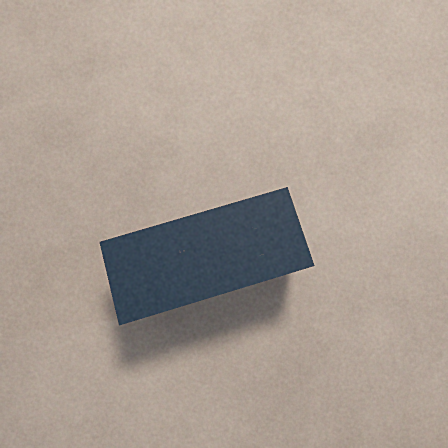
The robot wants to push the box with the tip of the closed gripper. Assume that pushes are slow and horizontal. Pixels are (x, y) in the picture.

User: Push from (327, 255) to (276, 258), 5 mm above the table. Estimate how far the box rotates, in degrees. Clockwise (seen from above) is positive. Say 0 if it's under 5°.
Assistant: 0
